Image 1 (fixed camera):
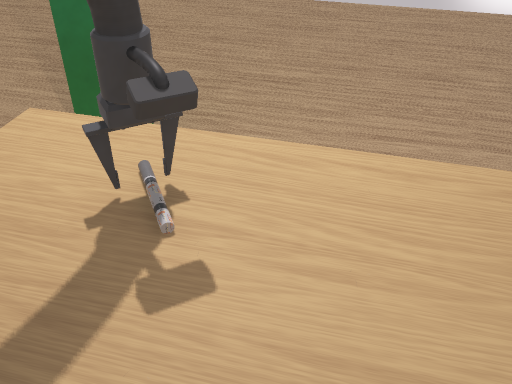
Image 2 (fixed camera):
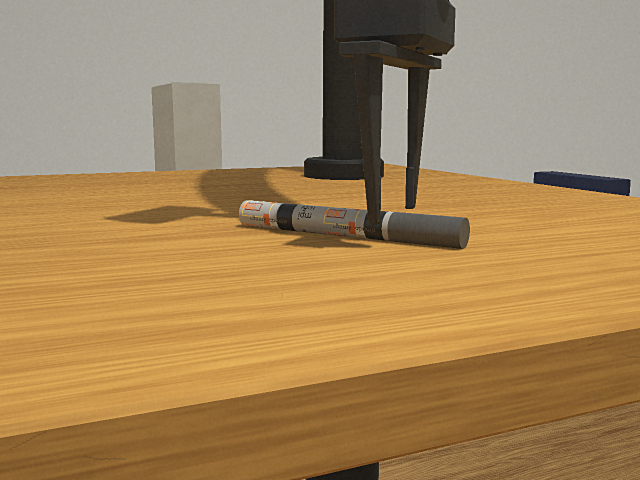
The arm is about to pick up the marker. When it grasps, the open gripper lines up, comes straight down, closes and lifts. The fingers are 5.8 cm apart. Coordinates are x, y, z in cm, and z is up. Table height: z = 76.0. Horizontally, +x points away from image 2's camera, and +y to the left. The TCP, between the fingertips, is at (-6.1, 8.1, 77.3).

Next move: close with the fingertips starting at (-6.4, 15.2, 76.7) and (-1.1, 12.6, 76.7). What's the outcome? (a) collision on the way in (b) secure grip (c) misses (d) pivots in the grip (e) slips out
b
